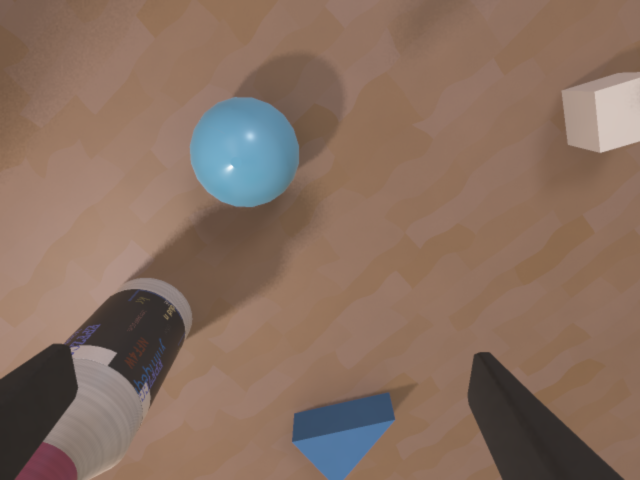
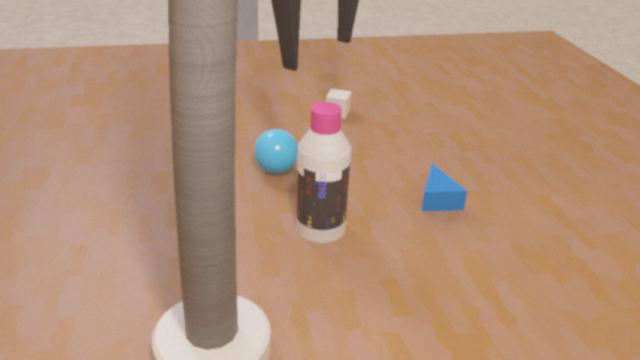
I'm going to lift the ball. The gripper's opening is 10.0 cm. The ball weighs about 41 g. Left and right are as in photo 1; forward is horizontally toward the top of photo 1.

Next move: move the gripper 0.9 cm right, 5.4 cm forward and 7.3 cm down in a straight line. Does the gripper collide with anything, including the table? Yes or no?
No
